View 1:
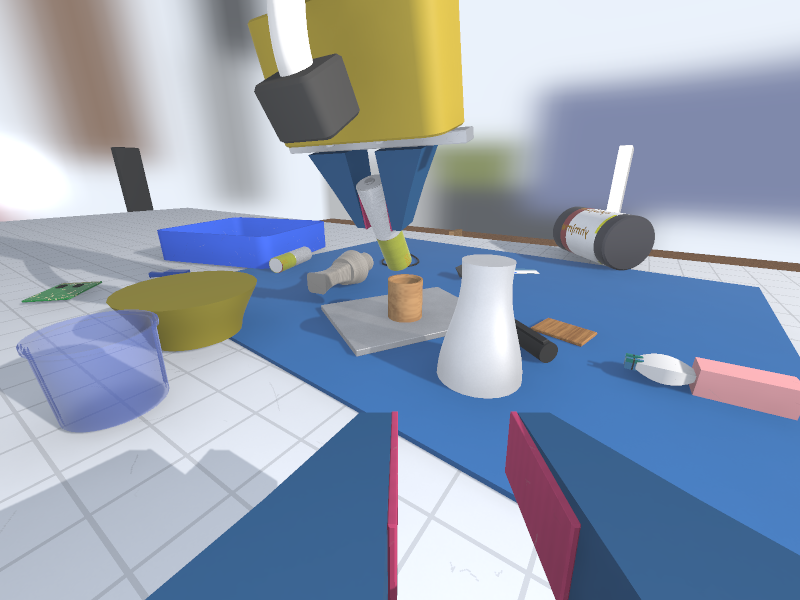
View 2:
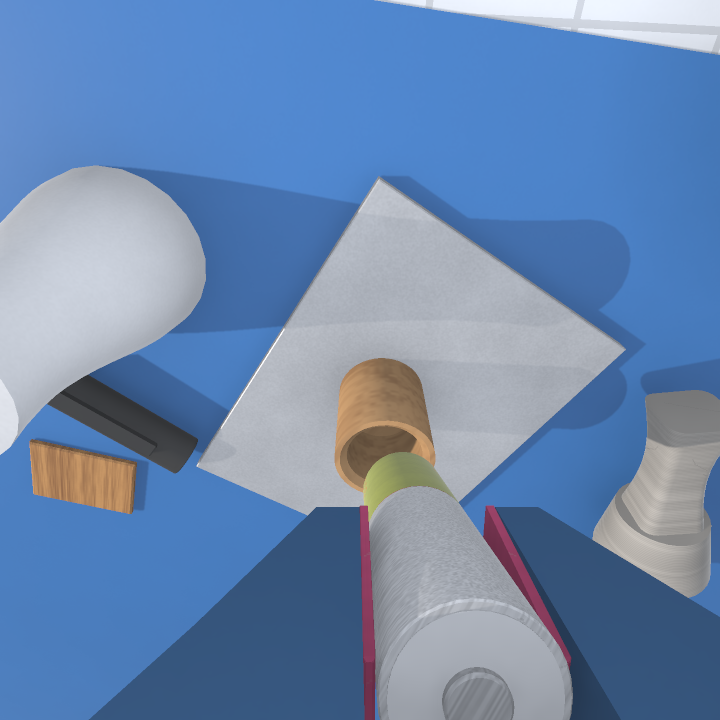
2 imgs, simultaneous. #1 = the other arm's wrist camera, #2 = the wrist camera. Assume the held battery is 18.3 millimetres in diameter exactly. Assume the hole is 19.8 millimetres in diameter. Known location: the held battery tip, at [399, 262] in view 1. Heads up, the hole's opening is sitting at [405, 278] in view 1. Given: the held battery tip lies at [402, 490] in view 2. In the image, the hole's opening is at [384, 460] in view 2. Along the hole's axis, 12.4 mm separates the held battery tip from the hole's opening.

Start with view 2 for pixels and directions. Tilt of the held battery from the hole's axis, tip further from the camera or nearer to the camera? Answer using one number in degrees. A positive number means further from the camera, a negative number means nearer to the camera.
30.1
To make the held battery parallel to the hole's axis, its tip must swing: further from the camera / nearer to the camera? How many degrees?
30.1° nearer
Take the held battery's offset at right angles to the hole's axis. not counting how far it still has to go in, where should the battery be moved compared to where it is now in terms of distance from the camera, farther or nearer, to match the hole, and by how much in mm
farther, 2.0 mm
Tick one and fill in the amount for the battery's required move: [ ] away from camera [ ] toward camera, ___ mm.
Away from camera, 2.0 mm
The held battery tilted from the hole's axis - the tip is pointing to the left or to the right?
left
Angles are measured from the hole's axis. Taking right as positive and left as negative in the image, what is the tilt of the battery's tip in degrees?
-3.7°
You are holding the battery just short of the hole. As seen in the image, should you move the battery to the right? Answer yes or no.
No
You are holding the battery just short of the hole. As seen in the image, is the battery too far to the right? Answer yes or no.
Yes
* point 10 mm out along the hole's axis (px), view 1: [405, 265]
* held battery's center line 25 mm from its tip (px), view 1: [389, 235]
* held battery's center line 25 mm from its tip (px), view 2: [417, 532]
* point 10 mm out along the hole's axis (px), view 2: [386, 489]
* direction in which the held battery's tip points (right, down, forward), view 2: [0.00, -0.01, 1.00]
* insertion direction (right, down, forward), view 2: [0.02, -0.51, 0.86]
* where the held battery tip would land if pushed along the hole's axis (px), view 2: [398, 453]
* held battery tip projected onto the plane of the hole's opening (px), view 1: [399, 278]
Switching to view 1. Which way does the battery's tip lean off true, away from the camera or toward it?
Away
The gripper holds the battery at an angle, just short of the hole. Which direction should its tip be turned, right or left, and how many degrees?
Left, 15.7 degrees
